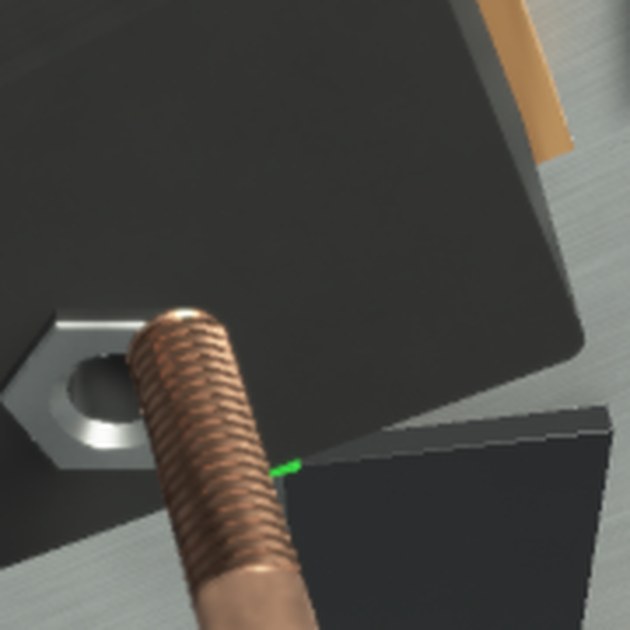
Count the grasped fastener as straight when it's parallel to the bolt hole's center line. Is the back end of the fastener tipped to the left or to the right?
right

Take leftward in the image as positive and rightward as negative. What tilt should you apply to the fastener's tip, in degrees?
-10°

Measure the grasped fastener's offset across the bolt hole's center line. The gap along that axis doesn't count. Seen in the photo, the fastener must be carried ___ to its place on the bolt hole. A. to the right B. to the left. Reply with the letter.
B

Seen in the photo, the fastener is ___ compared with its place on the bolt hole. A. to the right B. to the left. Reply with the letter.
A

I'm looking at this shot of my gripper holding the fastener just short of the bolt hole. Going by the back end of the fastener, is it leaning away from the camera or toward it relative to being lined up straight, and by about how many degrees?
Away from the camera, 3°

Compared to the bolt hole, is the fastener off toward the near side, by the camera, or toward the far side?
Toward the near side, 18 mm.

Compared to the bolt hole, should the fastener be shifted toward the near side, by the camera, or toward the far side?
Toward the far side, 18 mm.
